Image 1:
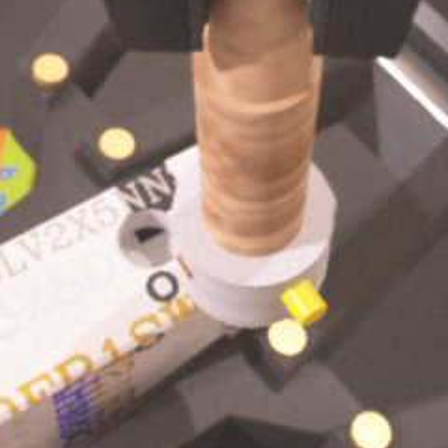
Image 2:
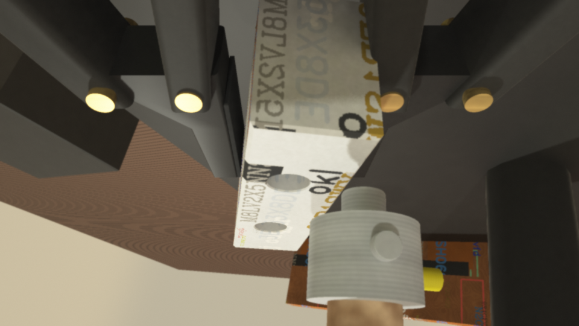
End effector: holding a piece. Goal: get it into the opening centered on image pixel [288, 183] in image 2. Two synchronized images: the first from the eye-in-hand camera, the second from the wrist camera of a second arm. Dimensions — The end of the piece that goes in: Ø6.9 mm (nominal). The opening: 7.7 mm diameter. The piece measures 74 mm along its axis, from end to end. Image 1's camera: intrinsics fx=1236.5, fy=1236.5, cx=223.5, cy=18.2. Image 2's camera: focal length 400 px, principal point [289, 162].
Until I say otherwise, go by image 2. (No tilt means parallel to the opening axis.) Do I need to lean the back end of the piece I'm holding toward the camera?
Yes.

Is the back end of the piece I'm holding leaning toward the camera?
No.

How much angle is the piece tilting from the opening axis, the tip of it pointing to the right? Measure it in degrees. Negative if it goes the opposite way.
+2.5

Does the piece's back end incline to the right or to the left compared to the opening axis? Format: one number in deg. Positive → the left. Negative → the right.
+2.5

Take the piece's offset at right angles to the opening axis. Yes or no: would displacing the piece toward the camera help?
No
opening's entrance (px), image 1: [150, 237]
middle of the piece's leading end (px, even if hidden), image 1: [251, 273]
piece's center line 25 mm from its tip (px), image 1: [254, 172]
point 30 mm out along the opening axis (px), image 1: [151, 110]
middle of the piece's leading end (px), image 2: [363, 193]
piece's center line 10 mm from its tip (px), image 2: [363, 256]
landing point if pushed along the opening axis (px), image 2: [362, 173]
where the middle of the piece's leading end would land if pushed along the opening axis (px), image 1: [248, 286]

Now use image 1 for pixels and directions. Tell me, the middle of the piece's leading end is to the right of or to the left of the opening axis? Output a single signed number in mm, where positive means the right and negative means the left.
+12

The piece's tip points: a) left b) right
b
